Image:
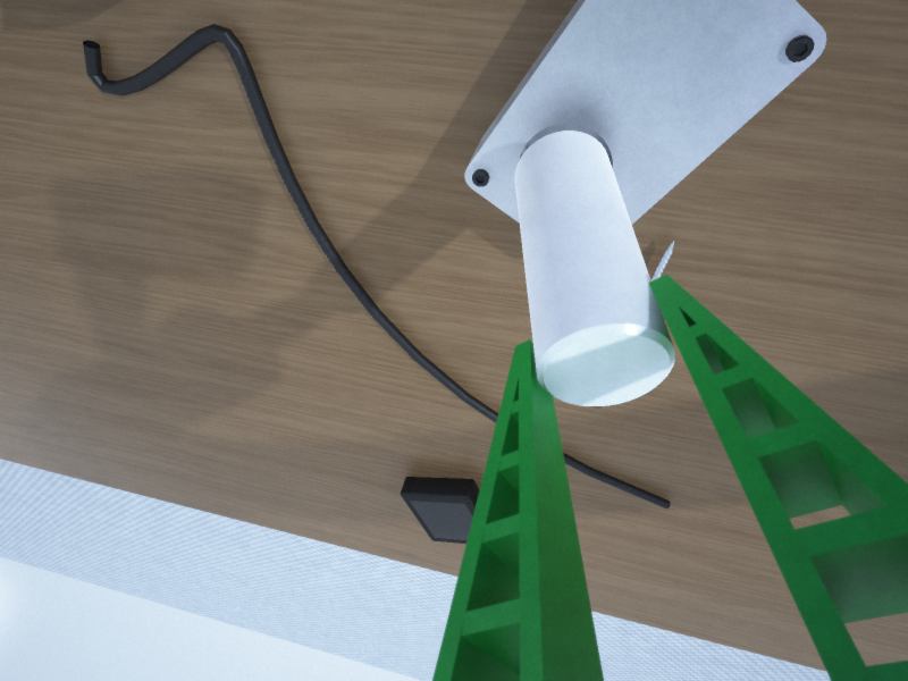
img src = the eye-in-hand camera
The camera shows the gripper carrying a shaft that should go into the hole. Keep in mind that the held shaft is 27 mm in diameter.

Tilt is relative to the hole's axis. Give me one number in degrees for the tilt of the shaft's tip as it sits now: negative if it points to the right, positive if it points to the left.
+13°

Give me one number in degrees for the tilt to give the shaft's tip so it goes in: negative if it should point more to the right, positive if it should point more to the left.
-13°

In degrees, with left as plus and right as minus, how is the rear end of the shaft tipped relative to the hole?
-13°

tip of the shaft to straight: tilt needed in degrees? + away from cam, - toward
+6°

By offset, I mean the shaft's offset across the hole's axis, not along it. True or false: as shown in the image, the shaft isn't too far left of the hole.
False

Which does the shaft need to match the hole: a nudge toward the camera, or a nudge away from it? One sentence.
It needs a nudge away from the camera.

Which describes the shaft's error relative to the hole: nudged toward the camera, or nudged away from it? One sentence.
It's nudged toward the camera.
